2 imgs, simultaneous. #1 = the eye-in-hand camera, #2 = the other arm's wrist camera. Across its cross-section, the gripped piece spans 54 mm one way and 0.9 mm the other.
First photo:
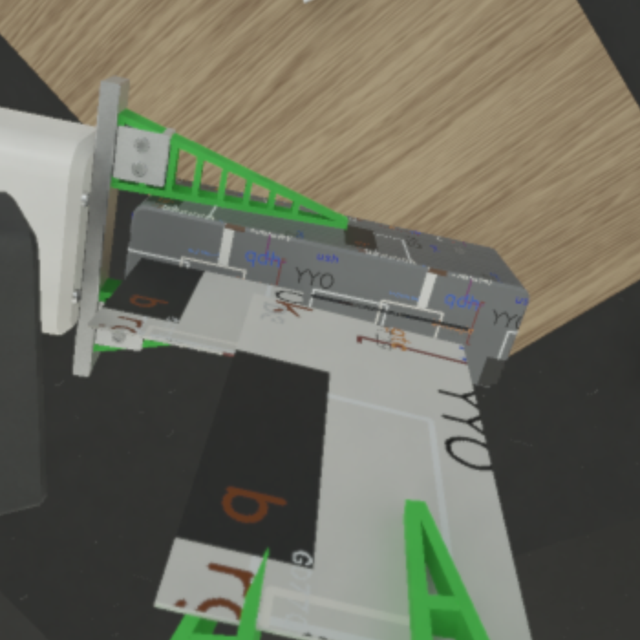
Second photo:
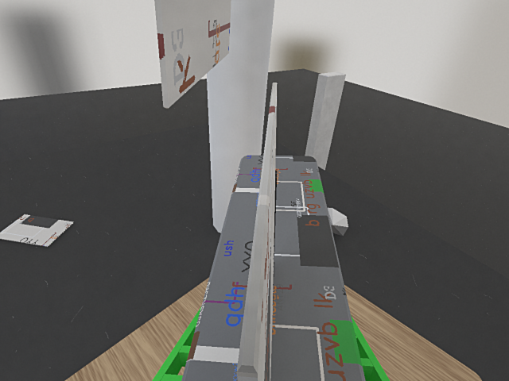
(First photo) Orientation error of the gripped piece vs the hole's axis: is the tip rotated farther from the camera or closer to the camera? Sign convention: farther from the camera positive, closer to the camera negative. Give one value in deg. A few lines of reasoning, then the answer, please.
If it were straight, the gripped piece would be seen about 24° from end-on
It's seen about 31° from end-on
Its tail end leans 31 - 24 = 7° farther from the camera, so its tip points closer to the camera
Final answer: -7
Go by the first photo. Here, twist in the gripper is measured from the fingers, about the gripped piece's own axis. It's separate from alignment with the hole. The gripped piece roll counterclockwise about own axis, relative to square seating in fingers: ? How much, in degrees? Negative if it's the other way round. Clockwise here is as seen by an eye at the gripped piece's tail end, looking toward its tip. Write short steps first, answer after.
Across its tip, its midline runs from (258, 295) to (456, 345)
Square in the fingers, that would run from (256, 315) to (462, 325)
So it's rolled about 13° clockwise
Final answer: -13
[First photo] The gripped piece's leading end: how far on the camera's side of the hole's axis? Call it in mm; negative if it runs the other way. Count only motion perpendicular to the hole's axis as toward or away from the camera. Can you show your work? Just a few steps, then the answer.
The first photo: tip at (358, 320), hole at (390, 312)
The second photo: tip at (206, 72), hole at (274, 204)
Let g be the gap along the axis, d the offset away from the first photo's camera, and s the offset to the right in the first photo
s ≈ -9.2 mm
In the first photo it looks 0.3 mm out along the axis: 0.41 g + 0.91 d + 0.05 s = 0.3
In the second photo it looks 31.7 mm out along the axis: 0.81 g + 0.23 d + 0.54 s = 31.7
Solving: g = 51.6 mm, d = -22.4 mm
Final answer: 22.4
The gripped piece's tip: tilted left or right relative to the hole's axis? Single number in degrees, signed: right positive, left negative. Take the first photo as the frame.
4
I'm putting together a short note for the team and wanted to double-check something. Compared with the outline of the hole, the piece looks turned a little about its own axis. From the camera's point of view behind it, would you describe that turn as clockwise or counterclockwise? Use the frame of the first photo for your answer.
Clockwise
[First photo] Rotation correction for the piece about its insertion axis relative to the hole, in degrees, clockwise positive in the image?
-2
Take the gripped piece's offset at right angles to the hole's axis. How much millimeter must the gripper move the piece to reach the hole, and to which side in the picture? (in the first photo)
9.2 mm to the right
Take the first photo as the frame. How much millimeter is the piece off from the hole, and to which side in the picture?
9.2 mm to the left
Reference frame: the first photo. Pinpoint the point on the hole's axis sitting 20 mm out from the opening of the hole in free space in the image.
(396, 338)
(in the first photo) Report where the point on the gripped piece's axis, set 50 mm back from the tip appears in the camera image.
(355, 461)
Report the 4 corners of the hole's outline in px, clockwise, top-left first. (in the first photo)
(314, 294), (466, 327), (465, 330), (313, 297)
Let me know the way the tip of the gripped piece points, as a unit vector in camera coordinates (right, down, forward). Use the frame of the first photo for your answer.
[0.08, -0.48, 0.88]
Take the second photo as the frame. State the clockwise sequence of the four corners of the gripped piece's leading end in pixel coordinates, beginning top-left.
(166, 105), (225, 54), (228, 54), (171, 106)
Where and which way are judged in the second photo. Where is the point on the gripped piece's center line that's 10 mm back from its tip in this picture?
(206, 25)
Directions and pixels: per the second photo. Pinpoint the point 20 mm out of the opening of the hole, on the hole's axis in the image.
(275, 157)
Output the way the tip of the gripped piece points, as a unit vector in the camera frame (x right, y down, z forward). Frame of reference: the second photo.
[-0.10, 0.81, 0.57]
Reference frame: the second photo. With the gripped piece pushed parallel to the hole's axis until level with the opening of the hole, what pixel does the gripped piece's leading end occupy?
(223, 232)
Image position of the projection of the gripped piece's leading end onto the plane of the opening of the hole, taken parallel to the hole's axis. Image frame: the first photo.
(351, 255)
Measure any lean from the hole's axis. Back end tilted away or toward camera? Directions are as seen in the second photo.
toward
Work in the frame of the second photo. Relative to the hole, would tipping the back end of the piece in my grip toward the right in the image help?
No
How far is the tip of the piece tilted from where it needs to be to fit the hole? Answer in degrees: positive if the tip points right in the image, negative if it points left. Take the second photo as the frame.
-7°
